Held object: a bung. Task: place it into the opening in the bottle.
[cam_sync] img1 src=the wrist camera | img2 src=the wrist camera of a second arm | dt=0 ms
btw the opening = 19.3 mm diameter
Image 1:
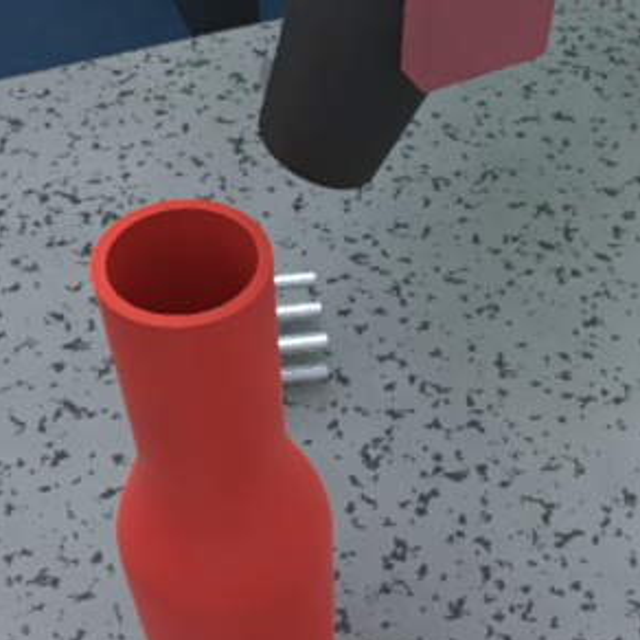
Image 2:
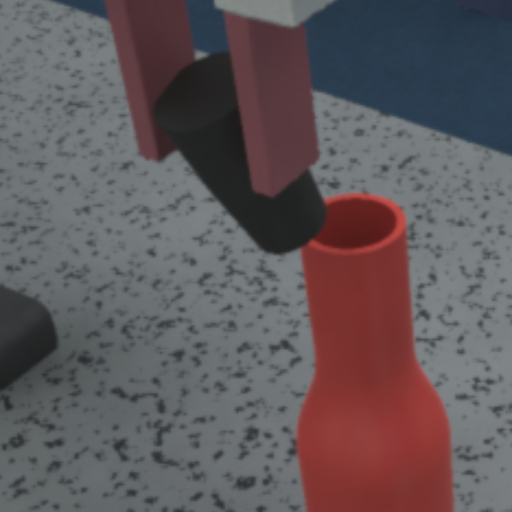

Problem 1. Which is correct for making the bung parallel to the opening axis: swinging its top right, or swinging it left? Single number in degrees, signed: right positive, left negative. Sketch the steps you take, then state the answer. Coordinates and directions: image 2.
Tip at (291, 223)
30 mm back along its center line: (217, 109)
If it were straight, that would be at (271, 82)
The difference has a component of 56.4 px left
At about 5.68 px/mm, that's 56.4 / 5.68 = 9.9 mm
Its top leans asin(9.9 / 30) = 19° that way, so its tip points right
=> 19
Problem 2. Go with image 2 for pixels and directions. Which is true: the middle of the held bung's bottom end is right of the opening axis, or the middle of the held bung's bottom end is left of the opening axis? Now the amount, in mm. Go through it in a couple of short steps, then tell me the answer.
Tip at (291, 223), opening at (351, 222)
Gap along the axis ≈ 11.0 mm
Pushed straight in, it lands at (297, 269)
Its miss has a component of 59.4 px left
Scale that way ≈ 4.87 px/mm
Offset = 59.4 / 4.87 = 12.2 mm
=> left, 12.2 mm
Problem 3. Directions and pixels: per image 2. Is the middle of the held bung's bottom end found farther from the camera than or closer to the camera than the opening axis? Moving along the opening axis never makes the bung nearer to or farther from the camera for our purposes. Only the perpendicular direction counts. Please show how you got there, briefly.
Image 2: tip at (291, 223), opening at (351, 222)
Image 1: tip at (319, 142), opening at (182, 259)
Let g be the gap along the axis, d the offset away from image 2's camera, and s the offset to the right in image 2
s ≈ -12.2 mm
In image 2 it looks 0.9 mm out along the axis: 0.84 g + 0.55 d + 0.02 s = 0.9
In image 1 it looks 11.4 mm out along the axis: 0.74 g - 0.55 d + 0.39 s = 11.4
Solving: g = 11.0 mm, d = -14.6 mm
=> closer
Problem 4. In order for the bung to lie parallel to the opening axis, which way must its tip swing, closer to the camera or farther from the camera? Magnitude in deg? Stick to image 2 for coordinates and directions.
closer, 9°
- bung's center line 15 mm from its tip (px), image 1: (366, 35)
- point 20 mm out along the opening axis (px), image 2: (343, 138)
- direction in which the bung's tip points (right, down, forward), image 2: [0.32, 0.57, 0.76]
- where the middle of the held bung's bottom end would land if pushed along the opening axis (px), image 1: (320, 215)
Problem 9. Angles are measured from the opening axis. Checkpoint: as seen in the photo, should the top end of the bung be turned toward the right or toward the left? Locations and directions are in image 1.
left
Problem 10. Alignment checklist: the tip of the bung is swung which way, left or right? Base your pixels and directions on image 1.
left
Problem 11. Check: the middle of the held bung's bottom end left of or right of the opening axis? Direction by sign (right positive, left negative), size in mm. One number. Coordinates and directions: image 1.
18.0
